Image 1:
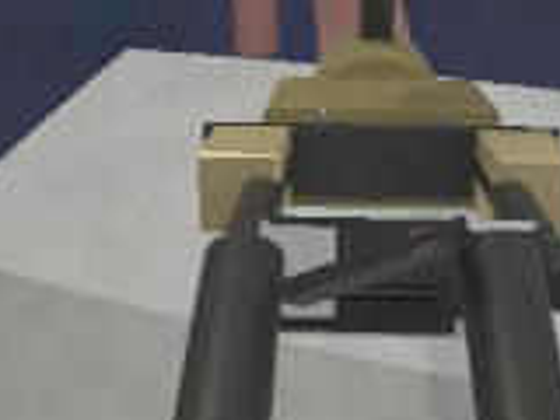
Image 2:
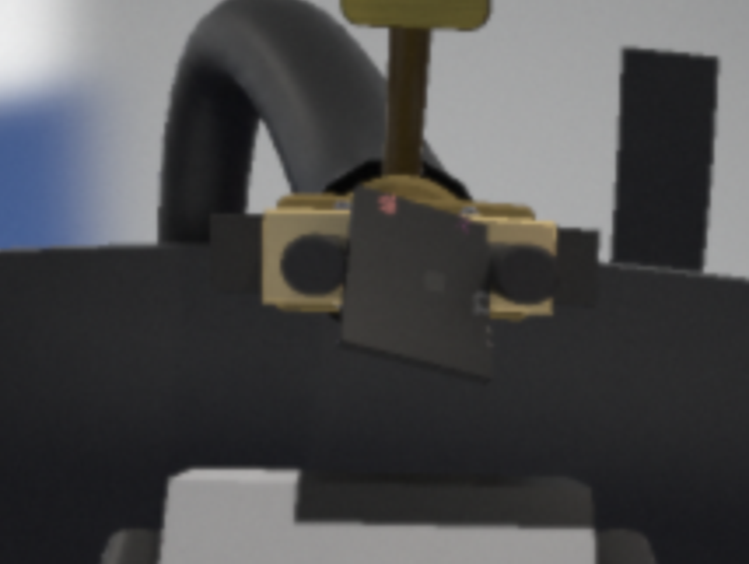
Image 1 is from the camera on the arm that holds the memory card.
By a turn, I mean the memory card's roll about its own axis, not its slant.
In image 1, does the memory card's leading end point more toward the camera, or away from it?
Away
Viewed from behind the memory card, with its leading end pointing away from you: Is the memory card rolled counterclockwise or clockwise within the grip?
Counterclockwise
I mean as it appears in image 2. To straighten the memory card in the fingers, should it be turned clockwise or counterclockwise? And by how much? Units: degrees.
19° counterclockwise
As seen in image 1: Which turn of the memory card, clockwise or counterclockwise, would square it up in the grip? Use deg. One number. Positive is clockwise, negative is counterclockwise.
+19
